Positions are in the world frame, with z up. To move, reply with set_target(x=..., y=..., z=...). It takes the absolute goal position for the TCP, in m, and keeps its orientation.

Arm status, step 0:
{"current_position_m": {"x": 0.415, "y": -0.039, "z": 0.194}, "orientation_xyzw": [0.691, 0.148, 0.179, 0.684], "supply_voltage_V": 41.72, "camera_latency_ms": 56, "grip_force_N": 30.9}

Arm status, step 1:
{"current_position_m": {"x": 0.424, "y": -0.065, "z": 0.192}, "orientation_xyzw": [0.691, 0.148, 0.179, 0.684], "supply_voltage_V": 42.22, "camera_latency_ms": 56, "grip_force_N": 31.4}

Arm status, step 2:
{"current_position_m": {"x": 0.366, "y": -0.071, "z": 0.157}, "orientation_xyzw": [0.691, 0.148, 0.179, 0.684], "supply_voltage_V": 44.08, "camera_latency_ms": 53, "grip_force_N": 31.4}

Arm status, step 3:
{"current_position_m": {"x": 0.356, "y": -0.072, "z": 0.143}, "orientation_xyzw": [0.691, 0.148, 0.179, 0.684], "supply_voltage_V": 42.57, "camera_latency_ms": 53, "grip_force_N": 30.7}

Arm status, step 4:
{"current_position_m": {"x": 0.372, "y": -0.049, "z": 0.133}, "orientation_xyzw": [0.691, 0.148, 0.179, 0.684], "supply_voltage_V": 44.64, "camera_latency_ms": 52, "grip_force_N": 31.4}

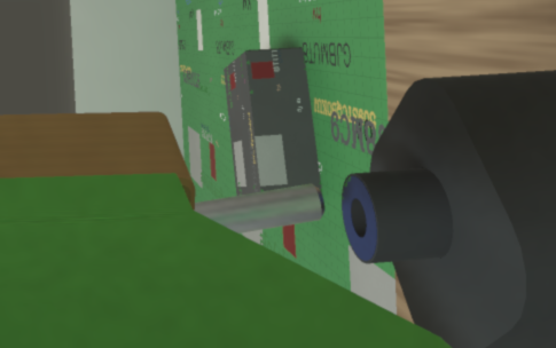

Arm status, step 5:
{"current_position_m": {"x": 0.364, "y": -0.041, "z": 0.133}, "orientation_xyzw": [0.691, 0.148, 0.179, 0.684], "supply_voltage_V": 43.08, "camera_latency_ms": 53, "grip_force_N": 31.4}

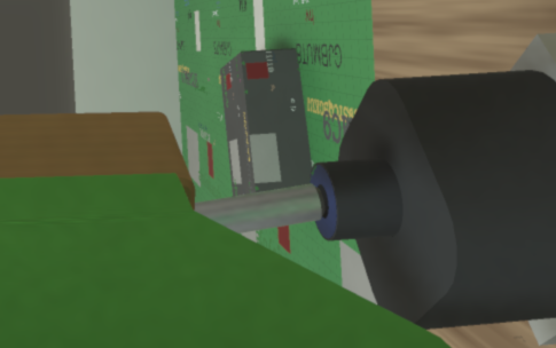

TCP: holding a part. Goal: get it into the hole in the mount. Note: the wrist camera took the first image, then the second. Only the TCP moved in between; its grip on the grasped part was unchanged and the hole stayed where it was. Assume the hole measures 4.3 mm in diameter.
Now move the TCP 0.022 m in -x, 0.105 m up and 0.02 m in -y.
set_target(x=0.342, y=-0.061, z=0.238)

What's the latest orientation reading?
[0.691, 0.148, 0.179, 0.684]

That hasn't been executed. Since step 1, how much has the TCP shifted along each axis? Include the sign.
{"x": -0.060, "y": 0.024, "z": -0.059}
